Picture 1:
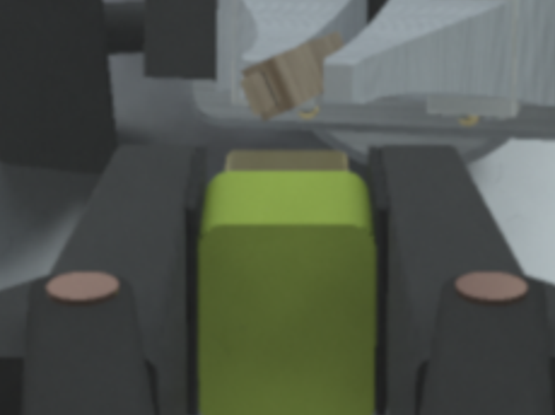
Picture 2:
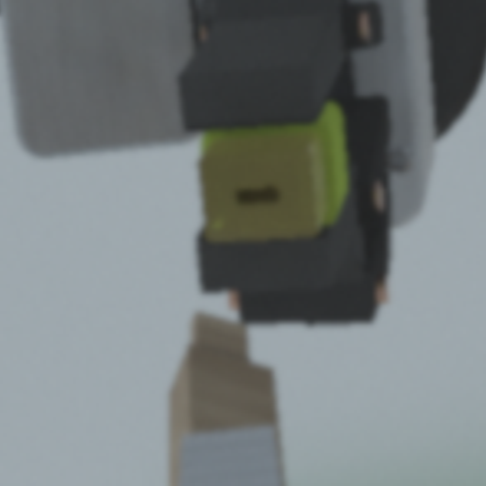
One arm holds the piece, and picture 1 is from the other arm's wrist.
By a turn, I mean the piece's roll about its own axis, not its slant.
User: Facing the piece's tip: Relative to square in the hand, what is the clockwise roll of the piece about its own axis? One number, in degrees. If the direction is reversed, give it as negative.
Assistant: -26
